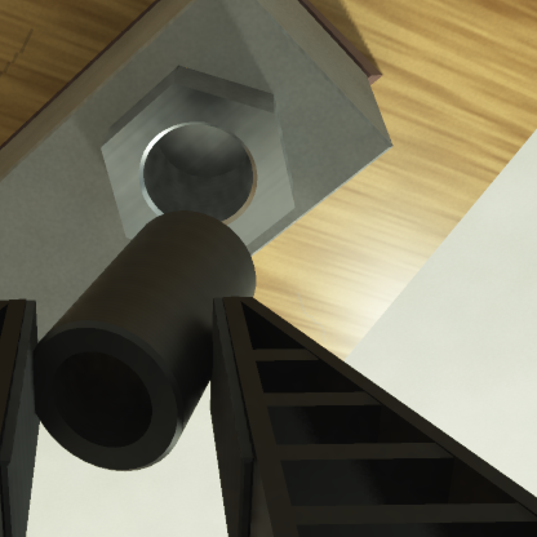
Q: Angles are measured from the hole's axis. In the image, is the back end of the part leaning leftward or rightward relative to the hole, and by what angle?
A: Leftward, 13.5°

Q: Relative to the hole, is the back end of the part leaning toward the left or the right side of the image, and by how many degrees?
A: Toward the left side, 13.5 degrees

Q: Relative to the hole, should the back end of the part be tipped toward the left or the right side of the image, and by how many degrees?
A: Toward the right side, 13.5 degrees

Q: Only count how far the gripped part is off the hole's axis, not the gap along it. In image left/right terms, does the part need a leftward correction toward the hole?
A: Yes

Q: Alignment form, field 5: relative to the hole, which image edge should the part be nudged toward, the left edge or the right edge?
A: Left edge

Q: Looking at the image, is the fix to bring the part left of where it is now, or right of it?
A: The fix is to bring it left.
